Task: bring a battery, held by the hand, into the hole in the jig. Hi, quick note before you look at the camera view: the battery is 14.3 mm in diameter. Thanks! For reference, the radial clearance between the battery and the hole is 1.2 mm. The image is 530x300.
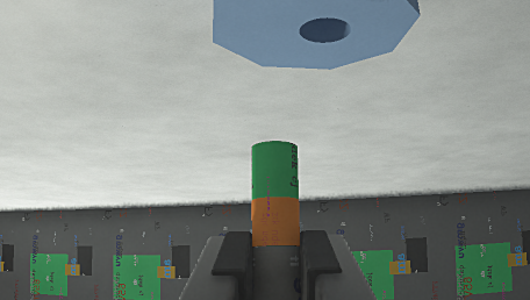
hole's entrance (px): (325, 30)
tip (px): (274, 146)
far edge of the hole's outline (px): (324, 42)
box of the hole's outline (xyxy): [299, 17, 351, 42]
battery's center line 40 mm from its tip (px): (276, 277)
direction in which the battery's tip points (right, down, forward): [-0.02, -0.98, 0.20]
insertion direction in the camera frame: [-0.02, -0.98, 0.20]
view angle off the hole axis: 61°
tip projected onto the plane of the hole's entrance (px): (272, 43)
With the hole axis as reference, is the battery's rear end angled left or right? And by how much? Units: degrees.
0°
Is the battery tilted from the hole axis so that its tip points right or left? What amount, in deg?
0°
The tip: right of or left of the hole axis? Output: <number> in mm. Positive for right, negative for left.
-17.3
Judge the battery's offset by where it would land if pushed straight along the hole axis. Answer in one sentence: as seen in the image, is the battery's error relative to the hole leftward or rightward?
Its error is leftward.
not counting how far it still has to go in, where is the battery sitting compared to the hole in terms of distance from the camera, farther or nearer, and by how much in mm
farther, 7.3 mm
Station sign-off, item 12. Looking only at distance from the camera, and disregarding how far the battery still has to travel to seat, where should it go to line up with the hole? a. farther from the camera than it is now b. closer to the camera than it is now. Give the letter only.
b
